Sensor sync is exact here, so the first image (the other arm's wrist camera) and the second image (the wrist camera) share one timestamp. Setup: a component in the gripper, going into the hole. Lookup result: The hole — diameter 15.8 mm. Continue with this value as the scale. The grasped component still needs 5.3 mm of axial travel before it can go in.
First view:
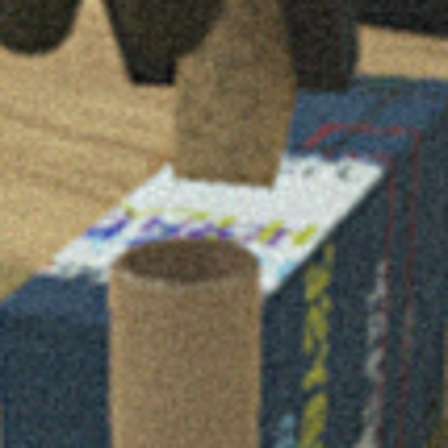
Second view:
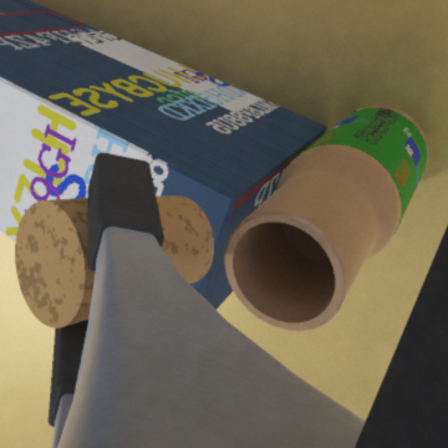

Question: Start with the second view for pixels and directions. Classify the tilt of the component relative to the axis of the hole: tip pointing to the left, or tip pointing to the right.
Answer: Right
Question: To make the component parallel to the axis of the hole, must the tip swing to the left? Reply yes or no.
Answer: Yes
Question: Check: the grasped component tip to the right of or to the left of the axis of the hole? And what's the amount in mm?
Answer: 14.4 mm left
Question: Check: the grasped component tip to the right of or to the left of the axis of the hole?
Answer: Left
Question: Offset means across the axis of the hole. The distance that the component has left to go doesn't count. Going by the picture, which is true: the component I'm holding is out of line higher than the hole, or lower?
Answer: higher
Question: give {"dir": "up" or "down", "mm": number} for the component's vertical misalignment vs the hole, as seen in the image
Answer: {"dir": "up", "mm": 4.1}
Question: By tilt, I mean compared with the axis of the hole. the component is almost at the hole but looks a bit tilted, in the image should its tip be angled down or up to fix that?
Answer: its tip should be angled up.
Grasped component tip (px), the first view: (222, 184)
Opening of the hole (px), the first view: (184, 260)
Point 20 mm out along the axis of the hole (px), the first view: (184, 109)
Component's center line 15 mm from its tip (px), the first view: (238, 71)
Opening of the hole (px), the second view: (281, 272)
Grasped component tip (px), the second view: (181, 239)
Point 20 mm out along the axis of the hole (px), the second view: (236, 330)
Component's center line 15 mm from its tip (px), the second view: (108, 252)
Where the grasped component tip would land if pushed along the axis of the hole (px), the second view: (195, 228)
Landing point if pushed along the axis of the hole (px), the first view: (221, 221)
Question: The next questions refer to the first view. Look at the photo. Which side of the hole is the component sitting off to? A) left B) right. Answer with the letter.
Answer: B
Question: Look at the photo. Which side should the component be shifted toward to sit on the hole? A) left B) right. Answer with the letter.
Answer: A
